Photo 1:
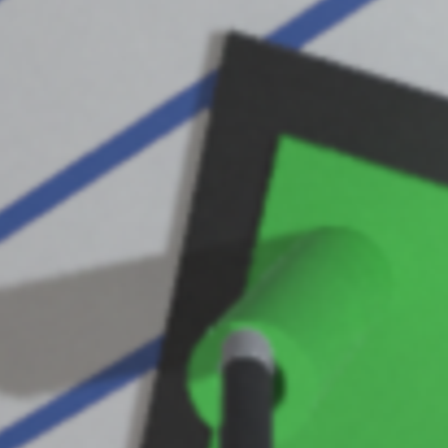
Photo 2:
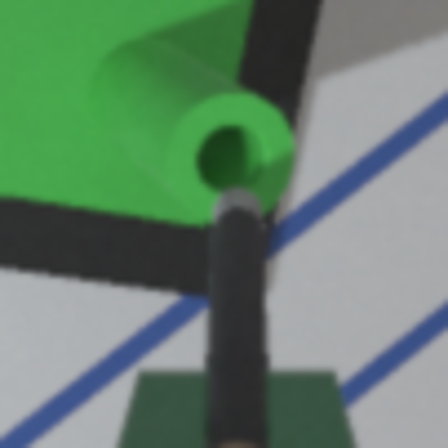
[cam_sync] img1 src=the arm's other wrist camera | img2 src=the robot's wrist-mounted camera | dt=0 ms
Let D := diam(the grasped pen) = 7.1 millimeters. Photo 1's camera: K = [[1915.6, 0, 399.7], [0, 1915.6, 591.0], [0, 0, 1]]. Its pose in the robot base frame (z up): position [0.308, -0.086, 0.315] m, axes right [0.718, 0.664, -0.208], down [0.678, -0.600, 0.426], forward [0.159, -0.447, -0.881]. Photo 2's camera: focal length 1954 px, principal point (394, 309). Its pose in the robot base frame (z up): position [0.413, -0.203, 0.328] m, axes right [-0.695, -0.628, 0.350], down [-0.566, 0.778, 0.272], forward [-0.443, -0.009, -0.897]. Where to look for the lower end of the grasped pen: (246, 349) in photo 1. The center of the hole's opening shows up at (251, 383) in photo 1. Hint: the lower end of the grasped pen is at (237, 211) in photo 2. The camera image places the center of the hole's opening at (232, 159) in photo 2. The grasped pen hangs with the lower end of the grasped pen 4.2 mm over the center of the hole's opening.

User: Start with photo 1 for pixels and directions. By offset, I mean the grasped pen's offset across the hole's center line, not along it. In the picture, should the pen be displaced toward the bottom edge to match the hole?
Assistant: Yes

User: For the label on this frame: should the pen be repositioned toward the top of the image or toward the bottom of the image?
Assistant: Bottom

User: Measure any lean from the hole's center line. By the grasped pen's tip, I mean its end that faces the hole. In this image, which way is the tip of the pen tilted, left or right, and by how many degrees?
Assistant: Left, 16.1 degrees
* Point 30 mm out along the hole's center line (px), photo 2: (295, 206)
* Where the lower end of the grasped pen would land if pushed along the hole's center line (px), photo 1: (254, 340)
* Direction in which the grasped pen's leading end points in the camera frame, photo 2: [-0.08, -0.28, 0.96]
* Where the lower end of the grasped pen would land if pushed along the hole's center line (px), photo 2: (229, 205)
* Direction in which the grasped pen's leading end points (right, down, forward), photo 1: [-0.07, -0.45, 0.89]
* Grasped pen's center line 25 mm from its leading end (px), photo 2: (237, 255)
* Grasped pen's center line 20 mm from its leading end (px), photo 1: (246, 400)

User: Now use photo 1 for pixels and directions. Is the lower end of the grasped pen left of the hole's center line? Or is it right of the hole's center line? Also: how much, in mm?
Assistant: 1 mm right
